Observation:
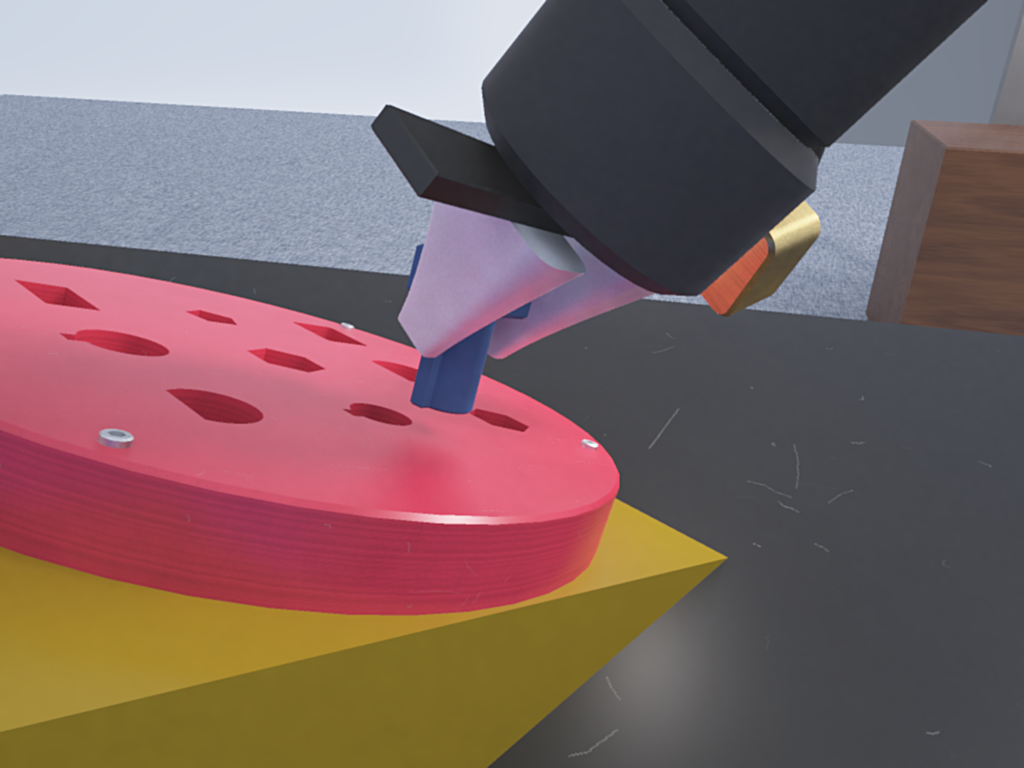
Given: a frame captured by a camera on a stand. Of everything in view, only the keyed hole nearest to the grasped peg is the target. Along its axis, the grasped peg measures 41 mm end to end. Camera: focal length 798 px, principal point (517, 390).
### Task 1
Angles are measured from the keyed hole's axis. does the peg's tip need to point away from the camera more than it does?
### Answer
no
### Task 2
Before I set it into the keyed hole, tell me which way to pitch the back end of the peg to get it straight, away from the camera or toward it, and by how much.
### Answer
Away from the camera by 2°
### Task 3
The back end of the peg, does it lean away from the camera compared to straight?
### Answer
No
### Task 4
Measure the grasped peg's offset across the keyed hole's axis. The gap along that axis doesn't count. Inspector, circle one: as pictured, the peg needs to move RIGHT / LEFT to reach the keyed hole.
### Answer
Left
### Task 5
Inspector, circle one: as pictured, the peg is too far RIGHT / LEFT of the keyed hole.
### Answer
Right
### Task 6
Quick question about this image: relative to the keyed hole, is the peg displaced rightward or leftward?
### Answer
It's displaced rightward.
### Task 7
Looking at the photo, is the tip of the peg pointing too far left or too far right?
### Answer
It's pointing too far right.
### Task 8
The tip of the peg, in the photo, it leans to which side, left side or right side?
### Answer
right
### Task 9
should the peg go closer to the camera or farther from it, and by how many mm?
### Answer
farther from the camera, 3 mm
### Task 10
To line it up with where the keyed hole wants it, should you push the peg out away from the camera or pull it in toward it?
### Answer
Push out
